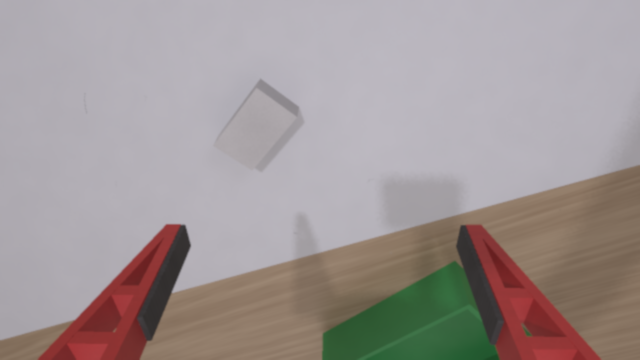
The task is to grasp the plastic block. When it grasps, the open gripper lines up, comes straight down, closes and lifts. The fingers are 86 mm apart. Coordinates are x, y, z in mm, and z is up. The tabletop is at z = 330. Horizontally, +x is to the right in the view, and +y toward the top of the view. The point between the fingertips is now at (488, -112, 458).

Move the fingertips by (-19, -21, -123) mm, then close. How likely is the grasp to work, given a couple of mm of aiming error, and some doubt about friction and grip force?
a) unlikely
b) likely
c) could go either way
c

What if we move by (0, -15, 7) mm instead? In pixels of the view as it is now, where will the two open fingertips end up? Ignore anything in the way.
(190, 284) and (454, 286)

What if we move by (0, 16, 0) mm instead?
(179, 194) and (468, 193)

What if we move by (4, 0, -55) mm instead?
(235, 149) and (435, 148)

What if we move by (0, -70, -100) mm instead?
(256, 210) and (396, 210)
